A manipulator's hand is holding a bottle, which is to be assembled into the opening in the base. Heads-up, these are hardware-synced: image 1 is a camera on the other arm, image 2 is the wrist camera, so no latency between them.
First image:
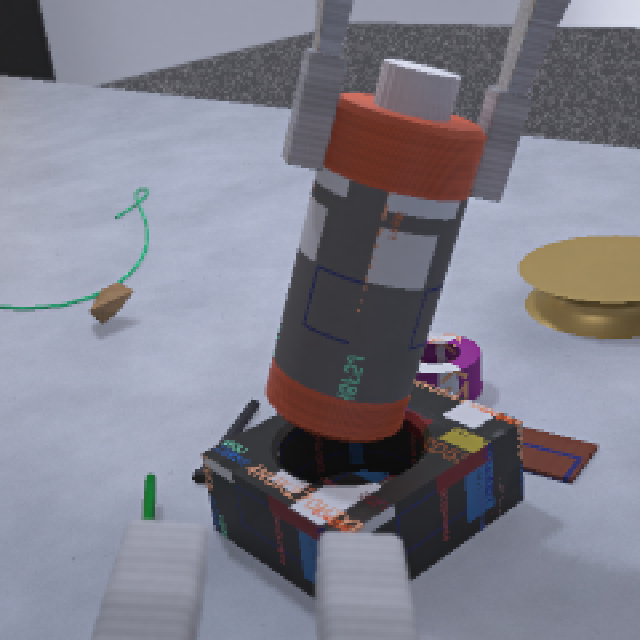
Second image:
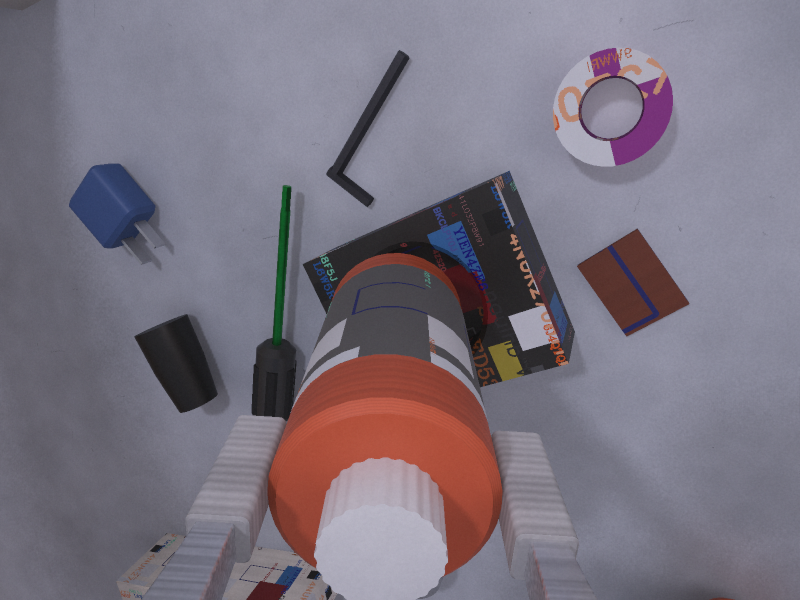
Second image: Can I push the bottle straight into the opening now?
Not yet. Tilt the bottle's back end 19° left, pivoting on its leading end. Shift the bottle 4.1 mm right and 2.4 mm down in the image. Then slide it straight in.

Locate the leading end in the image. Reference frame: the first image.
[332, 409]

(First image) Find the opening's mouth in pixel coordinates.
[350, 440]

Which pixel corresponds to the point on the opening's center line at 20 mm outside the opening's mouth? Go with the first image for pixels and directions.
[344, 385]

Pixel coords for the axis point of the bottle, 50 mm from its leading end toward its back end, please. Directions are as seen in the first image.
[371, 260]

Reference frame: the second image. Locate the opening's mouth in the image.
[418, 310]

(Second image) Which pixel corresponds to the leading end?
[396, 313]

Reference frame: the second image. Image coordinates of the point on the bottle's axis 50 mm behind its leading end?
[391, 386]

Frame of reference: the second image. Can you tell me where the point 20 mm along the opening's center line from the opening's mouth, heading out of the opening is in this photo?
[398, 330]

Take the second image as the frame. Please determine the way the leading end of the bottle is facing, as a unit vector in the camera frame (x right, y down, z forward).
[0.02, -0.35, 0.93]

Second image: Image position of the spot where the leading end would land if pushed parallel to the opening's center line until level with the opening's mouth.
[407, 303]

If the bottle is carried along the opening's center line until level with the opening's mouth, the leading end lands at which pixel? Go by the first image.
[335, 440]

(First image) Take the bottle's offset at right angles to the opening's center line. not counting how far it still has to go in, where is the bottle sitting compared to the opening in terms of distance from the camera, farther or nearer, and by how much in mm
farther, 1.3 mm

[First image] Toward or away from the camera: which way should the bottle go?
Toward the camera
